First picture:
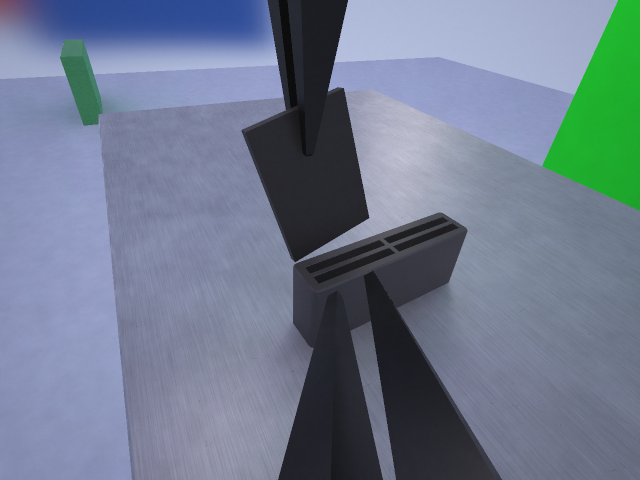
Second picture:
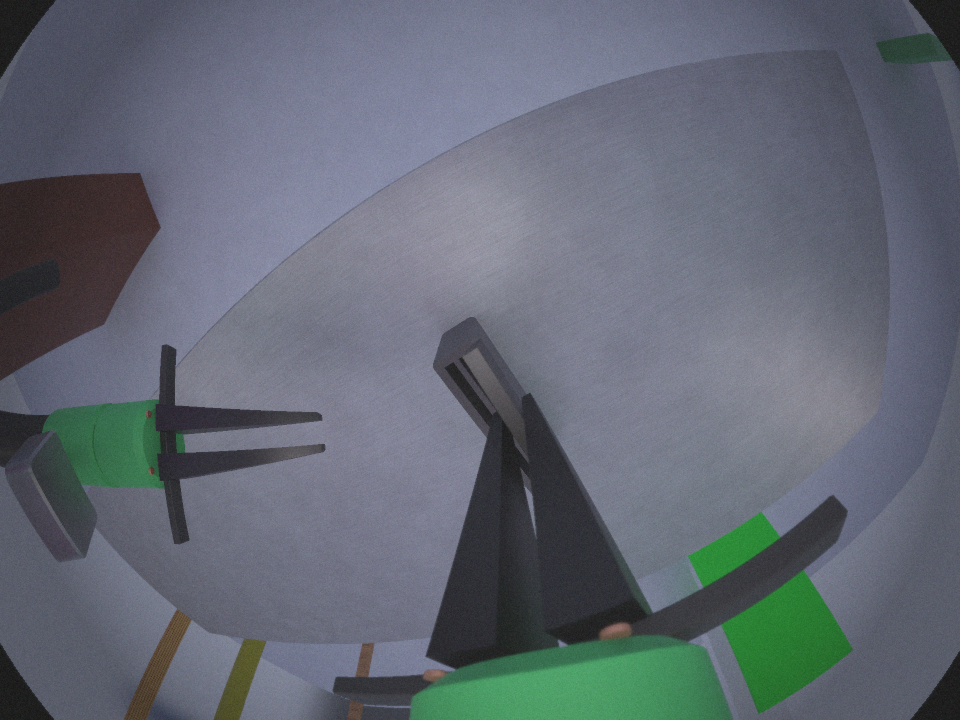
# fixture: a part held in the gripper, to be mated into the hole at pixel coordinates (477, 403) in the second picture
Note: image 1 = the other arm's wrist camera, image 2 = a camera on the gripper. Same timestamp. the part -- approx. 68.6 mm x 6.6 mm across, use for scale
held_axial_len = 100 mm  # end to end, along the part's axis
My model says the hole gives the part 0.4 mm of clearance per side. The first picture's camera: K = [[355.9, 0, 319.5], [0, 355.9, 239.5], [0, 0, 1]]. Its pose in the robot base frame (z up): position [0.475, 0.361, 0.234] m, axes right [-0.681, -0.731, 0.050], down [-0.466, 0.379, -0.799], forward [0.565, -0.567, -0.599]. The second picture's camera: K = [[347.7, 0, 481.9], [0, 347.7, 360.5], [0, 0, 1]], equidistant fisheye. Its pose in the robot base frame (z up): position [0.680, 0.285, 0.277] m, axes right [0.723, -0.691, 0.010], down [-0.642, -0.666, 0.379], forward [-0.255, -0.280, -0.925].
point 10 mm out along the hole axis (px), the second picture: (477, 410)
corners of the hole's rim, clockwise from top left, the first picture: (313, 276), (388, 247), (395, 252), (318, 283)
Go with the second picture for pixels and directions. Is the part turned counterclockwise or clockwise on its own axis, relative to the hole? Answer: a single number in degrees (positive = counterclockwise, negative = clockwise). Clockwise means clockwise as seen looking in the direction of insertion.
0
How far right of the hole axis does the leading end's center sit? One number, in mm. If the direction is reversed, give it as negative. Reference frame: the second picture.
20
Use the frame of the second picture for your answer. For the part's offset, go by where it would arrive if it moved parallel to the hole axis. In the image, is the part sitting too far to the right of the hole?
Yes
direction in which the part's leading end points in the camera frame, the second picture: [0.01, -0.10, 1.00]
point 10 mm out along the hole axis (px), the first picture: (357, 253)
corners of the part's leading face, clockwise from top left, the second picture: (472, 343), (480, 338), (535, 424), (527, 429)
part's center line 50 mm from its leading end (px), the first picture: (315, 180)
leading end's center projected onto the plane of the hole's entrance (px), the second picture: (503, 379)
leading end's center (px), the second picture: (504, 385)
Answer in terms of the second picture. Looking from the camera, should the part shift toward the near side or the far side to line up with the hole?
Far side
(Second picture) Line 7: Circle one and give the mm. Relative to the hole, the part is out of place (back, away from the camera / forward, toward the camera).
Forward, toward the camera, 17 mm
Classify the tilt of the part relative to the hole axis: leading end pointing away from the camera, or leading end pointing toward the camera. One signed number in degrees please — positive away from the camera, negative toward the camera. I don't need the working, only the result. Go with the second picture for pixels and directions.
17
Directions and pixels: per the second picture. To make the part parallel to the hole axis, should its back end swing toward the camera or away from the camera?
away
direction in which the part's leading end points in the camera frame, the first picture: [0.24, 0.77, 0.59]
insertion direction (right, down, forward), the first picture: [-0.05, 0.80, 0.60]
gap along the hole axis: 10 mm
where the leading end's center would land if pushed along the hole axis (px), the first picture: (330, 247)
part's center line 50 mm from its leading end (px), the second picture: (510, 401)
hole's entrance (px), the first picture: (356, 264)
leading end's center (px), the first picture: (331, 237)
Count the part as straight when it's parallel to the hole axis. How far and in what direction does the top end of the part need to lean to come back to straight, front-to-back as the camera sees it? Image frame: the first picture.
3° away from the camera
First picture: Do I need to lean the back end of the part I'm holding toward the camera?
No.
